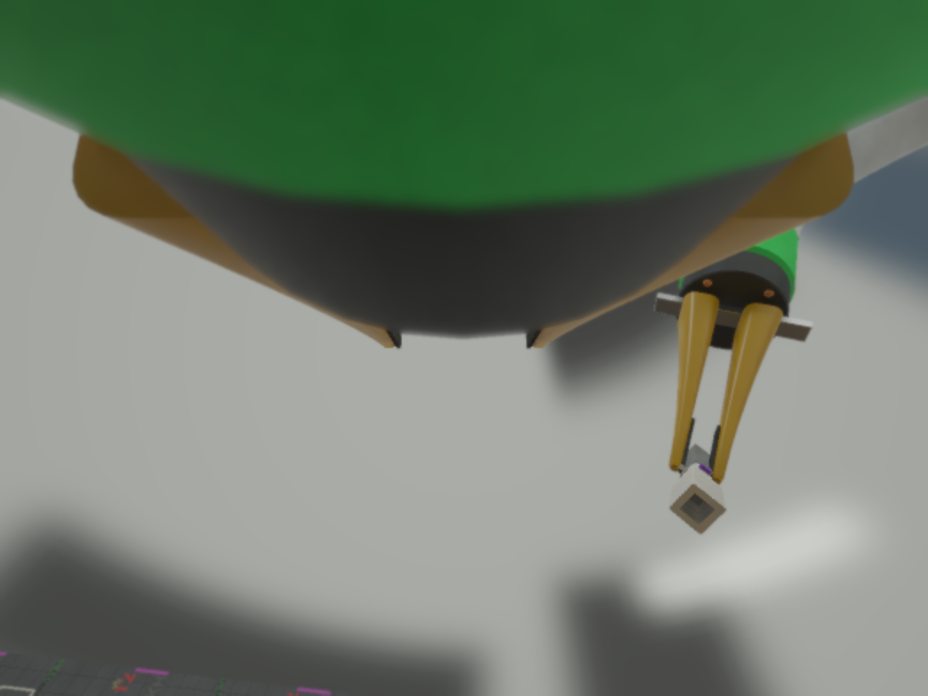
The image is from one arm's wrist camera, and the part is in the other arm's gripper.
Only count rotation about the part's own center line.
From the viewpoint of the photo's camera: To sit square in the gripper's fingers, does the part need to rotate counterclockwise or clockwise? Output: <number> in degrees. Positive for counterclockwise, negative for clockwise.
23
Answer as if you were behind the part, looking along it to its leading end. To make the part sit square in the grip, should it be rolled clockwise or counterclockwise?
Clockwise
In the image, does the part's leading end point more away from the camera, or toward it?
Toward
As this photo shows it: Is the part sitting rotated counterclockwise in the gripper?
No
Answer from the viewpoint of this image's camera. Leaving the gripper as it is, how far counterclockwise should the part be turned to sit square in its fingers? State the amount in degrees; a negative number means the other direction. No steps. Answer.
23
